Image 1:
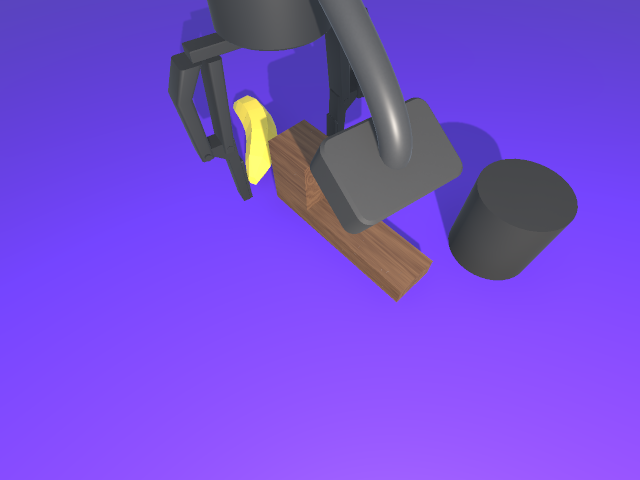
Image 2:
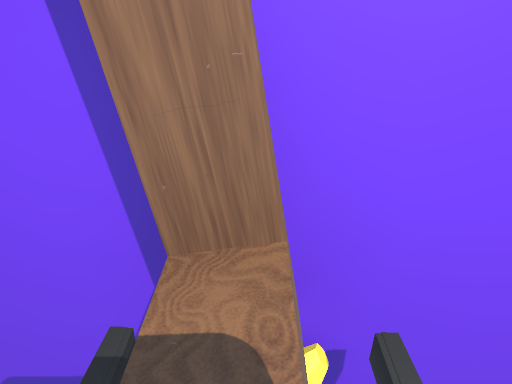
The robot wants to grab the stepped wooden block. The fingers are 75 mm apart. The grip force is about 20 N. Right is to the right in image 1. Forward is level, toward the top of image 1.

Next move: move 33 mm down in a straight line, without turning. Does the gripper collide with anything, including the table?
Yes.
